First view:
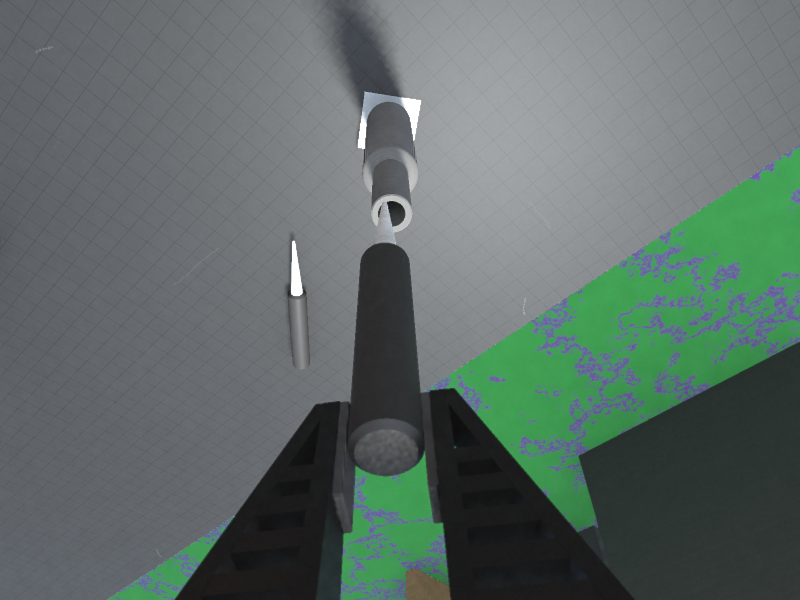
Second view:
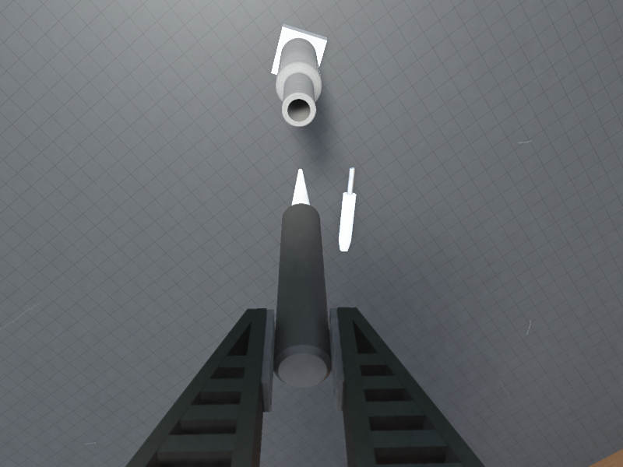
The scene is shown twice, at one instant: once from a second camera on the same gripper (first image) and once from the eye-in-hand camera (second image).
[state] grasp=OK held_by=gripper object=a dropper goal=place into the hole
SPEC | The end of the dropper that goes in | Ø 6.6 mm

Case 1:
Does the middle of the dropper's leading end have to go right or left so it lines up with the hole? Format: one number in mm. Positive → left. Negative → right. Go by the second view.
0

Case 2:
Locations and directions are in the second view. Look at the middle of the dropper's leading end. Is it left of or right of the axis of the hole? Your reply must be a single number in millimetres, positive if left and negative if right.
0

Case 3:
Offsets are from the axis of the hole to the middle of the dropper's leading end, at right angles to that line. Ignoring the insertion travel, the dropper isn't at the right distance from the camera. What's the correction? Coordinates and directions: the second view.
Bring it closer to the camera.
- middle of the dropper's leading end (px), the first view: [384, 203]
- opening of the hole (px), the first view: [391, 214]
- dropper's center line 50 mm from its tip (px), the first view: [385, 299]
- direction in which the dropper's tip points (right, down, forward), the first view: [-0.02, -0.51, 0.86]
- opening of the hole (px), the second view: [298, 110]
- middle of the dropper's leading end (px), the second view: [300, 170]
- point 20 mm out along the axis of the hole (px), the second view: [298, 126]
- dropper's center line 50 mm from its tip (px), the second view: [301, 247]
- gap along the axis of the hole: 26 mm
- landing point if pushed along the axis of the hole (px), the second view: [300, 145]
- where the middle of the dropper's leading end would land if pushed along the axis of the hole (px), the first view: [384, 172]

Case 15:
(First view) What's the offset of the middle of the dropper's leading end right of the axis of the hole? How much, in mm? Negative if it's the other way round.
-2

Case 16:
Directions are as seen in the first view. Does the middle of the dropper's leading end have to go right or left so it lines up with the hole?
right
